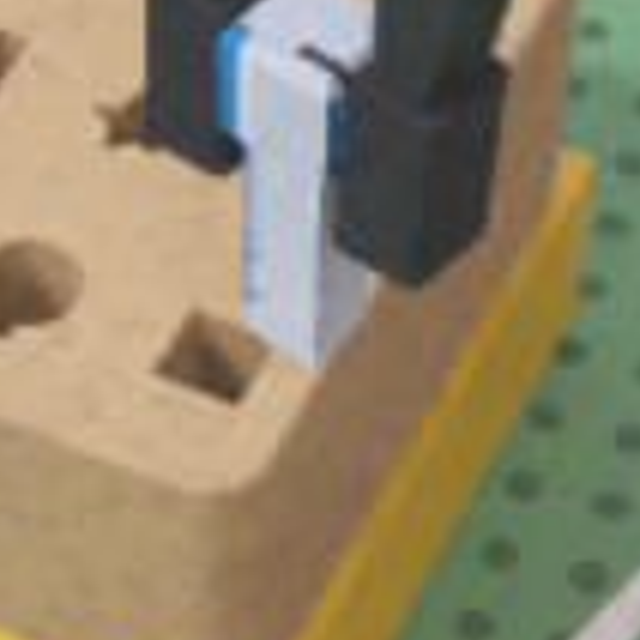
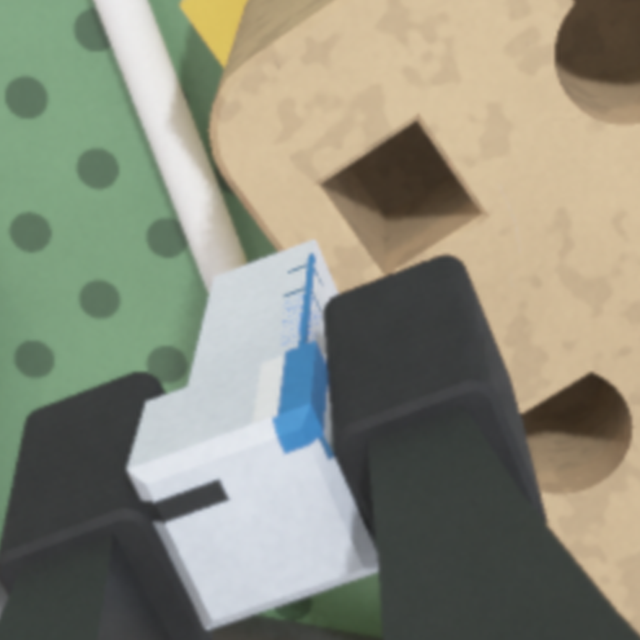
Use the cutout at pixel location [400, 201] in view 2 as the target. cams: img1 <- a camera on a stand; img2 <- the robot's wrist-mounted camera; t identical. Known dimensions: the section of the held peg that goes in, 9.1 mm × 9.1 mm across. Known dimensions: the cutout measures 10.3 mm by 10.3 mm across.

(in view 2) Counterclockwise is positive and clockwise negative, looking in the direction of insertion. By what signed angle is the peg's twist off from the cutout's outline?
-13°

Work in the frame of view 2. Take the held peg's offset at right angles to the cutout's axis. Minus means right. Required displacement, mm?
-9.4 mm

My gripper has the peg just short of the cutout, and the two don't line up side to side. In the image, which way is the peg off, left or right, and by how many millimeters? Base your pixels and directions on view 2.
Left, 9.4 mm

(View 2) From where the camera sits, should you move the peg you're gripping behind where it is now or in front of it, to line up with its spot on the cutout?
In front
